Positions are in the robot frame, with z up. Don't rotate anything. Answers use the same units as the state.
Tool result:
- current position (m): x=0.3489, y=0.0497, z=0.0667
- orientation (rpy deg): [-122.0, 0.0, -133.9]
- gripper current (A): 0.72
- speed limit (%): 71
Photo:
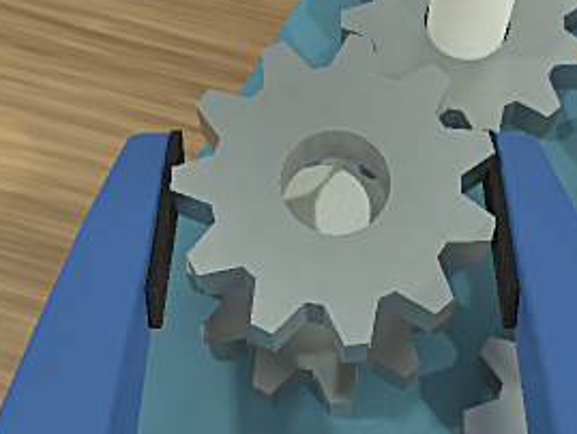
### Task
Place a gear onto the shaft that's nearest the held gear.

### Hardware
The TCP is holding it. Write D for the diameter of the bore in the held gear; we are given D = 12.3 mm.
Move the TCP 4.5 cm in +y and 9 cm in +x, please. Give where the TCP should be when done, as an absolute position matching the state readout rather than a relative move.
x=0.4389, y=0.0947, z=0.0667
